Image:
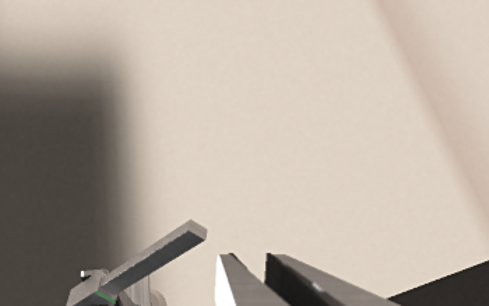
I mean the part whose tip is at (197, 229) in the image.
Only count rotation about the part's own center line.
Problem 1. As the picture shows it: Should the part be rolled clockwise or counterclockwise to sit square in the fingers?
Counterclockwise
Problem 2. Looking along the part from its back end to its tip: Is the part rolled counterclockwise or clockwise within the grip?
Counterclockwise
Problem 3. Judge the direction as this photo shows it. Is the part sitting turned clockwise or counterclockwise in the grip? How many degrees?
Clockwise, 15°
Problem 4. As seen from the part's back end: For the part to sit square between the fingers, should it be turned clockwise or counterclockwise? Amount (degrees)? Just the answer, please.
Clockwise, 15°
